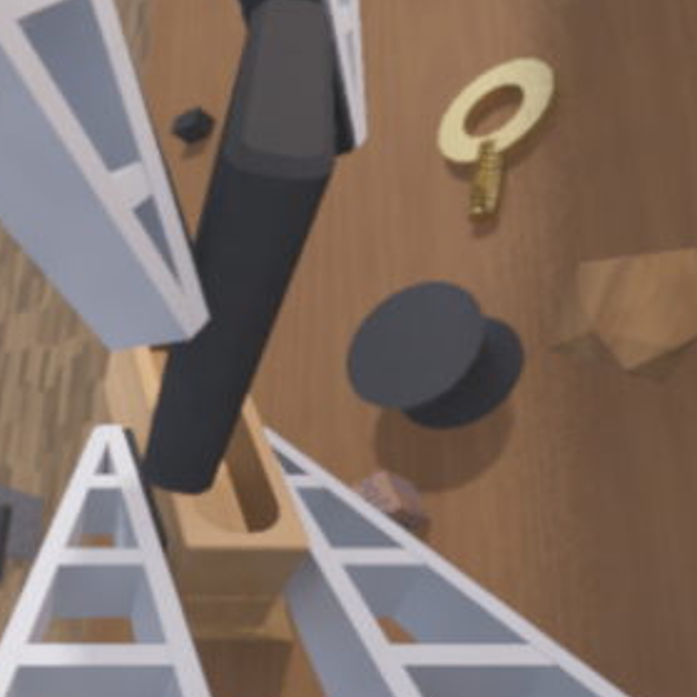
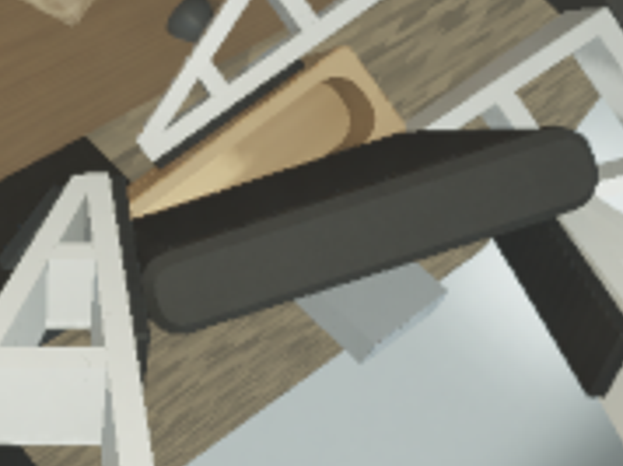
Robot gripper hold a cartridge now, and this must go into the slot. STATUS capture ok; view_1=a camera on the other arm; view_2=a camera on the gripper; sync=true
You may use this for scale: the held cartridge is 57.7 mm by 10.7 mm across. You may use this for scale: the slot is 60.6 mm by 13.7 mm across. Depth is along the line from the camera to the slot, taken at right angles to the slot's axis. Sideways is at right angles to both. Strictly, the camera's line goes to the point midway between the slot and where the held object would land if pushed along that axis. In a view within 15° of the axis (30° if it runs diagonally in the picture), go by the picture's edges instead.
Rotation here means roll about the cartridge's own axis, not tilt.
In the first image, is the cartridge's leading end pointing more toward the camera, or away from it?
away
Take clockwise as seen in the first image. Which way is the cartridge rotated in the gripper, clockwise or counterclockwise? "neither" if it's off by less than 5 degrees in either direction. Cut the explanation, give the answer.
counterclockwise
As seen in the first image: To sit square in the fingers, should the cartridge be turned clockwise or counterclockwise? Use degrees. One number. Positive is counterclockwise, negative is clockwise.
-18.1
